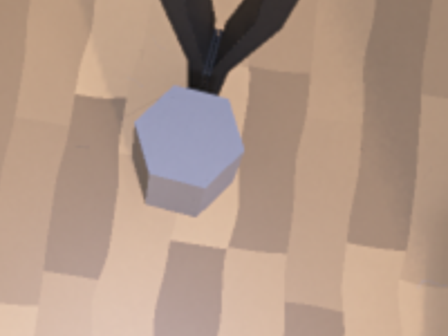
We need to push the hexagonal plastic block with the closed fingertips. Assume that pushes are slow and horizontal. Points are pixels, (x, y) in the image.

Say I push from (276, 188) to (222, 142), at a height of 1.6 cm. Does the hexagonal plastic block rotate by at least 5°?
Yes.
